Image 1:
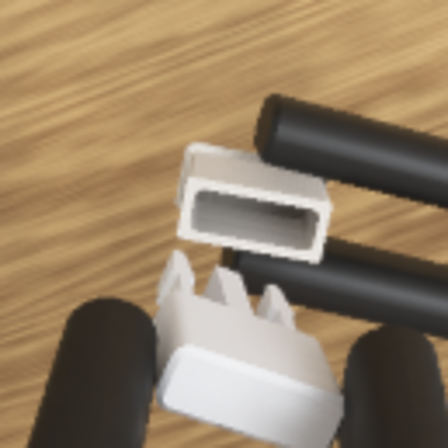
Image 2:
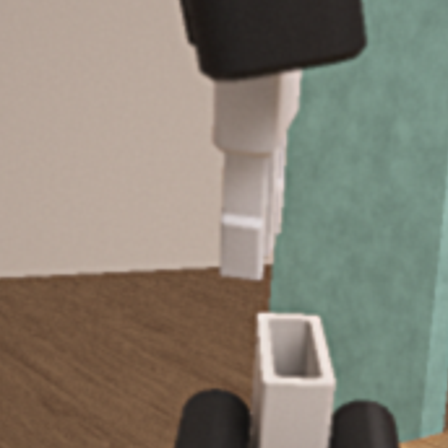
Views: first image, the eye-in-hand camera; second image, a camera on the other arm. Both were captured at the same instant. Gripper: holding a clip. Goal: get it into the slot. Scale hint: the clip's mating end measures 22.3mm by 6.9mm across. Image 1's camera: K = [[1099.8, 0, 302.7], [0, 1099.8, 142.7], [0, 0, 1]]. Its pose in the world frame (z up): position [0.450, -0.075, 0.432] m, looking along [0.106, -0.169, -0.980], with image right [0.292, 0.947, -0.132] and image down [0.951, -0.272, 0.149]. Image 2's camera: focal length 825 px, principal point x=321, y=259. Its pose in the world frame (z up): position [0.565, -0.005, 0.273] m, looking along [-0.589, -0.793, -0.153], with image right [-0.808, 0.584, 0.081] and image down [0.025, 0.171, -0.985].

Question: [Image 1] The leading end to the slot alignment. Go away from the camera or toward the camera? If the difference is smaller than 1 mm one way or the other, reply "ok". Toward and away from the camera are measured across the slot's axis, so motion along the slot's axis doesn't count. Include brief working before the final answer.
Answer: Image 1: leading end at x=219, y=286, slot at x=254, y=220
Image 2: leading end at x=251, y=250, slot at x=293, y=346
Let g be the gap along the axis, d the offset away from image 1's camera, and s the offset to the right in image 1
s ≈ -6.5 mm
In image 1 it looks 10.9 mm out along the axis: 0.27 g + 0.96 d + 0.06 s = 10.9
In image 2 it looks 16.0 mm out along the axis: 0.9 g - 0.14 d - 0.42 s = 16.0
Solving: g = 15.9 mm, d = 7.3 mm
So: toward
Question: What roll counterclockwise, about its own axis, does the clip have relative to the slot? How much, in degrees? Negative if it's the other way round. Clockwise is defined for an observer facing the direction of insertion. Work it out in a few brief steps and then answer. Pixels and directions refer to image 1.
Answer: Across its leading end, its midline runs from x=165, y=267 to x=271, y=304
Matched to the slot, that would run from x=162, y=278 to x=275, y=293
So it's rolled about 12° clockwise
So: -12
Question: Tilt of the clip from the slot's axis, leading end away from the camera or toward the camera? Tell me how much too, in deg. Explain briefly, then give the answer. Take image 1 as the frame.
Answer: If it were straight, the clip would be seen about 19° from end-on
It's seen about 22° from end-on
Its rear end leans 22 - 19 = 3° away from the camera, so its leading end points toward the camera
So: toward, 3°
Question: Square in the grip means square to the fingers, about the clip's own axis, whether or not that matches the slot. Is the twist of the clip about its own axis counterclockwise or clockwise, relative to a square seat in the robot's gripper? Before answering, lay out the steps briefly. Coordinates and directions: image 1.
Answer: Across its leading end, its midline runs from x=165, y=267 to x=271, y=304
Square in the fingers, that would run from x=161, y=283 to x=276, y=288
So it's rolled about 17° clockwise
So: clockwise
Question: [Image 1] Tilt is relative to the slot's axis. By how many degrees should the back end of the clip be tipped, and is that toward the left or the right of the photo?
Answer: 7°, toward the left.
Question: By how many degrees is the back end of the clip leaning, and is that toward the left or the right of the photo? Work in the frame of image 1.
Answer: 7°, toward the right.
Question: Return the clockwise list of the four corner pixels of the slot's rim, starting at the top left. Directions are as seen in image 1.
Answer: x=196, y=187, x=321, y=210, x=312, y=252, x=187, y=230
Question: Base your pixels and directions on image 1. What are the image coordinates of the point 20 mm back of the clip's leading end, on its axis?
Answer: x=233, y=333
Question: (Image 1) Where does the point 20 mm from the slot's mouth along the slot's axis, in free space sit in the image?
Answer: x=257, y=251
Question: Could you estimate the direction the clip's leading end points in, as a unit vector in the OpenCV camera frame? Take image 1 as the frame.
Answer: [-0.18, -0.24, 0.95]
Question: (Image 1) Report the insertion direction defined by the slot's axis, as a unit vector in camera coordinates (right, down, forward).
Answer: [-0.06, -0.20, 0.98]
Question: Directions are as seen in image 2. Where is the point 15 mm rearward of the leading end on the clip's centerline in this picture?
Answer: x=255, y=171
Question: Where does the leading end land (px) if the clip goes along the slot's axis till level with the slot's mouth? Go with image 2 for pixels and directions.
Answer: x=245, y=332
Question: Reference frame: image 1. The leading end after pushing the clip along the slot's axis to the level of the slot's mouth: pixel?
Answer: x=220, y=258
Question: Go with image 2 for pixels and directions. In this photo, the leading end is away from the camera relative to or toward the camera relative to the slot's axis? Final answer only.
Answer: away
